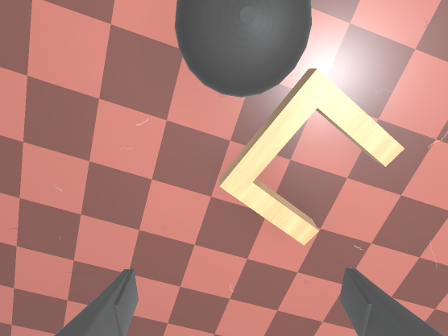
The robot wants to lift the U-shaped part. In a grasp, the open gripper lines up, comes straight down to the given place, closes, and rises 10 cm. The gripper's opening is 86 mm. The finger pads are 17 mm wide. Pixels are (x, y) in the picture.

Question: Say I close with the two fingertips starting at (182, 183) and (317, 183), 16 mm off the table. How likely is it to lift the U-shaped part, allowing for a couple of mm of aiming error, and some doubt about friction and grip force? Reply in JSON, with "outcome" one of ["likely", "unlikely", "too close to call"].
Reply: {"outcome": "too close to call"}
